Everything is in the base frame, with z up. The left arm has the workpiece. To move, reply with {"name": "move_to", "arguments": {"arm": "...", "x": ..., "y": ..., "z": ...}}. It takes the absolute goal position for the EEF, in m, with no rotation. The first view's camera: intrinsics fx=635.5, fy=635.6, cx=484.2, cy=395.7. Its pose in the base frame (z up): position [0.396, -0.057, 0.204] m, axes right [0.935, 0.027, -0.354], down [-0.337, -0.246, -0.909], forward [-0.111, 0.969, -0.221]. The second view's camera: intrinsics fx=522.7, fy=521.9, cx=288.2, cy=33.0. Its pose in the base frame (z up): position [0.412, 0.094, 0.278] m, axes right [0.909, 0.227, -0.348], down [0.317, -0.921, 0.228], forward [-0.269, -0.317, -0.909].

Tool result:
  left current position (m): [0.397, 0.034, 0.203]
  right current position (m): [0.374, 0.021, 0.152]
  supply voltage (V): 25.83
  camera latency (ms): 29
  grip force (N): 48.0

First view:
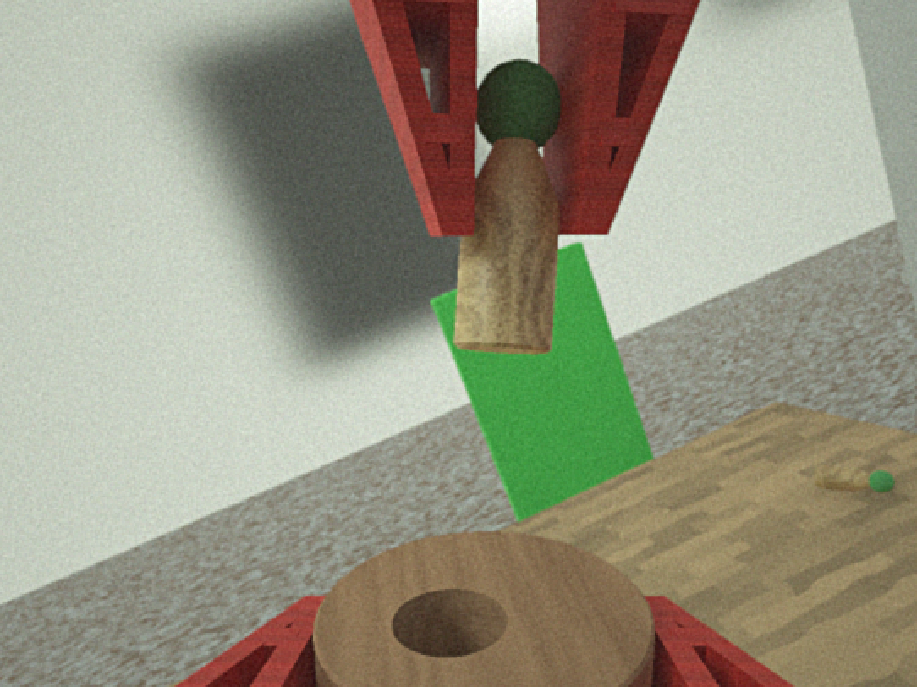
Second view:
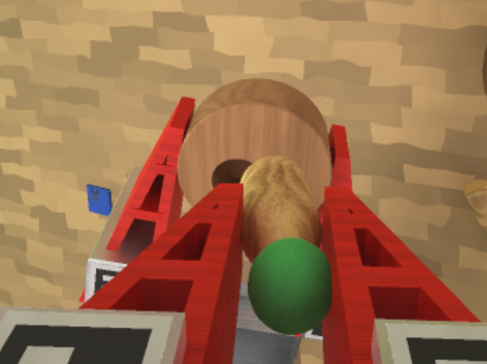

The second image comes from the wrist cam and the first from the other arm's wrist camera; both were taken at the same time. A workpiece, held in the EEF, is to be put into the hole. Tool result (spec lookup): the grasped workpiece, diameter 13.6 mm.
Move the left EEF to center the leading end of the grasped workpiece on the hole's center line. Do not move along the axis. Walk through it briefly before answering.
Now at [0.397, 0.034, 0.203]
Move by [-0.006, -0.021, 0.002]
x: 0.397 - 0.006 = 0.391
y: 0.034 - 0.021 = 0.013
z: 0.203 + 0.002 = 0.205
Answer: {"name": "move_to", "arguments": {"arm": "left", "x": 0.391, "y": 0.013, "z": 0.205}}

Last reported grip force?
48.0 N
